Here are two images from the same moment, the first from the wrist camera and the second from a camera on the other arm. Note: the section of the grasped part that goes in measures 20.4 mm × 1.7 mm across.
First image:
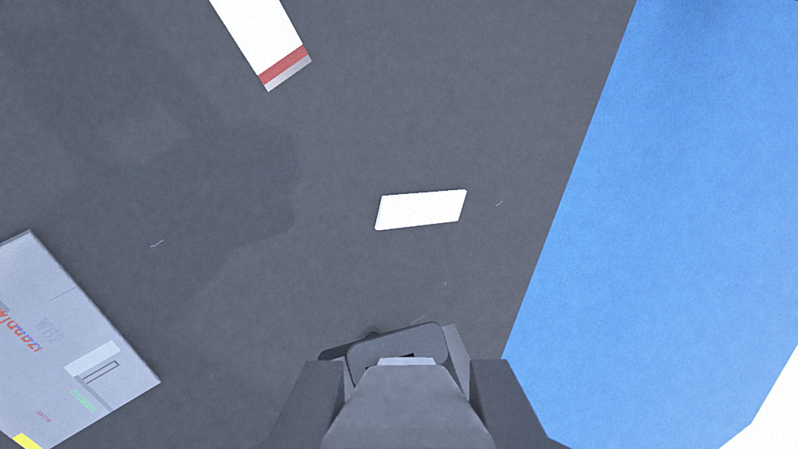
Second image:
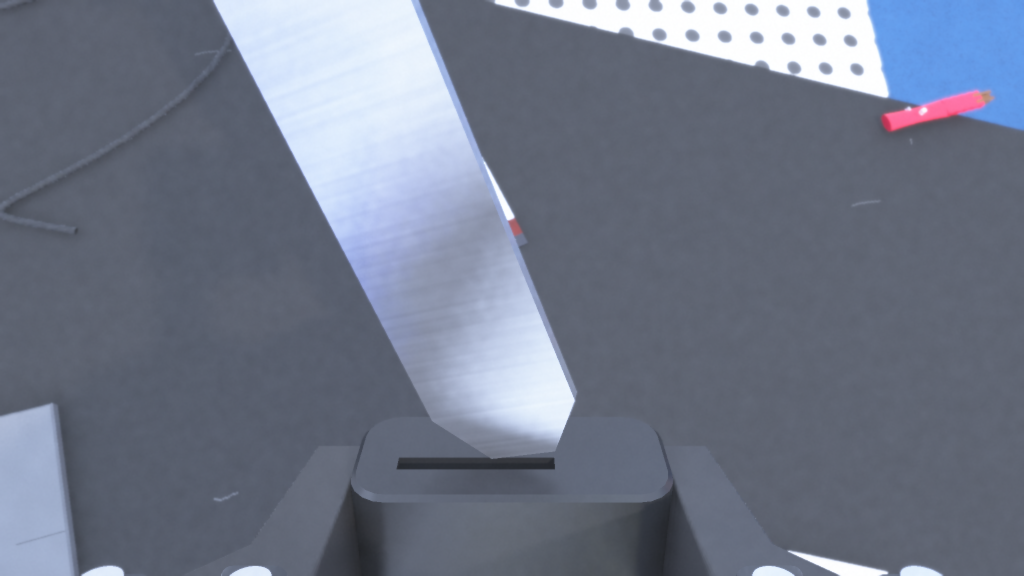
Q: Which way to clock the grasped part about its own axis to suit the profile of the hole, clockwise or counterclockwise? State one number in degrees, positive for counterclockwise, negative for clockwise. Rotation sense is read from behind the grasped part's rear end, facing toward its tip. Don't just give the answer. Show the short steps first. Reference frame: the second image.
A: Across its tip, its midline runs from [492, 456] to [555, 449]
Matched to the hole, that would run from [491, 462] to [556, 443]
So it's rolled about 15° clockwise
Answer: 15

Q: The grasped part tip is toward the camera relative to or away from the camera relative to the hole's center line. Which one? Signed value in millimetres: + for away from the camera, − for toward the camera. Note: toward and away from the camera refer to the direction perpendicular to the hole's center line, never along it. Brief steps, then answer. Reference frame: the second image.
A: The second image: tip at [523, 453], hole at [476, 463]
The first image: tip at [406, 358], hole at [390, 363]
Let g be the gap along the axis, d the offset away from the second image's camera, and s the offset to the right in the second image
s ≈ 6.4 mm
In the second image it looks 1.1 mm out along the axis: 0.78 g + 0.62 d - 0.02 s = 1.1
In the first image it looks -1.2 mm across the axis (down is positive): -0.98 d - 0.22 s = -1.2
Solving: g = 1.7 mm, d = -0.2 mm
Answer: -0.2

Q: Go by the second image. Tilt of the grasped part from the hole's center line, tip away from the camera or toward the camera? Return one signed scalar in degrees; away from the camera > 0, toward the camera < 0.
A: 1

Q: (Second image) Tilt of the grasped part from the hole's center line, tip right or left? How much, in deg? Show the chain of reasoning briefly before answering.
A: Tip at [523, 453]
50 mm back along its center line: [360, 101]
If it were straight, that would be at [526, 68]
The difference has a component of 167.0 px left
At about 9.46 px/mm, that's 167.0 / 9.46 = 17.7 mm
Its rear end leans asin(17.7 / 50) = 21° that way, so its tip points right
Answer: Right, 21°
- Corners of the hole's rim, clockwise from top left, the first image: [365, 367], [413, 352], [415, 358], [366, 373]
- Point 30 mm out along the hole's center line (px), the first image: [416, 360]
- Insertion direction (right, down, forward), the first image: [-0.32, 0.25, 0.91]
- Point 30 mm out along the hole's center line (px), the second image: [470, 258]
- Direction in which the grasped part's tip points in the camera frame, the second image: [0.35, 0.84, 0.41]
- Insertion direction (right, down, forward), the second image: [0.00, 0.91, 0.42]
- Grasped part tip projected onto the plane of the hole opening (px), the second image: [523, 463]
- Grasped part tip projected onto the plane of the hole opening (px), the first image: [405, 358]
